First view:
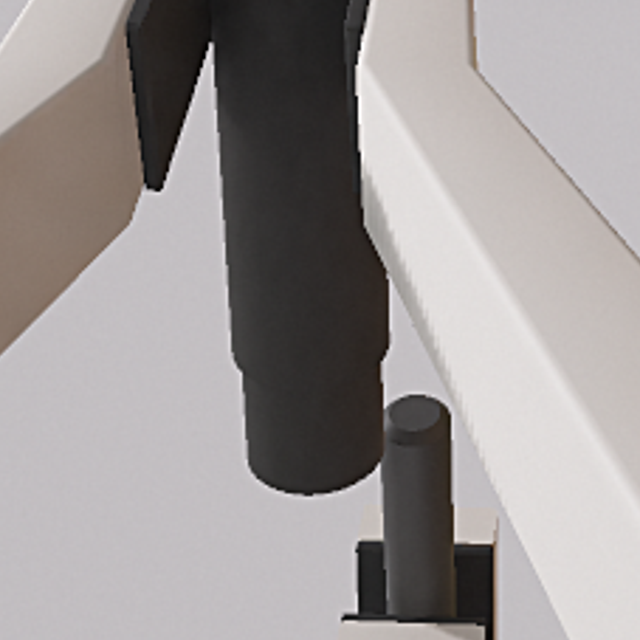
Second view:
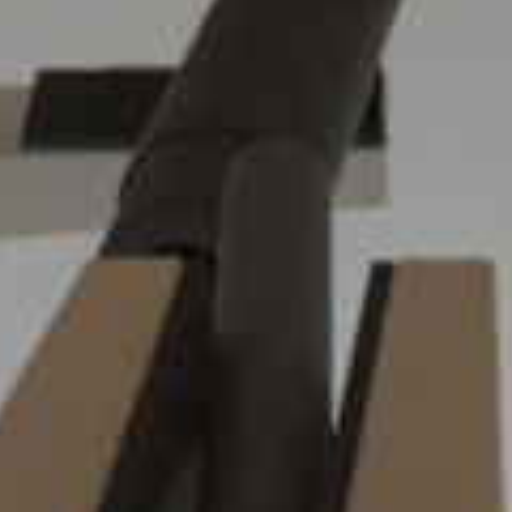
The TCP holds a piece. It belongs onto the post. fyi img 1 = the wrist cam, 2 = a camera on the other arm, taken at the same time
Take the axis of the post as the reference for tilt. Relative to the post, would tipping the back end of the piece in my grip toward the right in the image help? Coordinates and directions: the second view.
No
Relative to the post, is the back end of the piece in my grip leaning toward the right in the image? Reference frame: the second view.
Yes
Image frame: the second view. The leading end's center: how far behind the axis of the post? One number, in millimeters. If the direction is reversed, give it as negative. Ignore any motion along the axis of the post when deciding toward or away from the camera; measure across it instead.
6.9
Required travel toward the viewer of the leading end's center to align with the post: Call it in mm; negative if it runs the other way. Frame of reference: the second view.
6.9
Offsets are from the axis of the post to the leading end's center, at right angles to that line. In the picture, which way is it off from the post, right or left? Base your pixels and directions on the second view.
left
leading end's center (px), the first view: [316, 454]
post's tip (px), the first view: [414, 412]
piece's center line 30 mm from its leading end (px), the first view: [298, 59]
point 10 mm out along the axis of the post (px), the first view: [410, 304]
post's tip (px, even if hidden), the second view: [279, 181]
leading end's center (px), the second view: [184, 294]
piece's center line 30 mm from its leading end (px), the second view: [283, 62]
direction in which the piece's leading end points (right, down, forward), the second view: [-0.04, 0.52, -0.86]
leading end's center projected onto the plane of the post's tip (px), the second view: [183, 301]
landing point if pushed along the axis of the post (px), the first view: [317, 462]
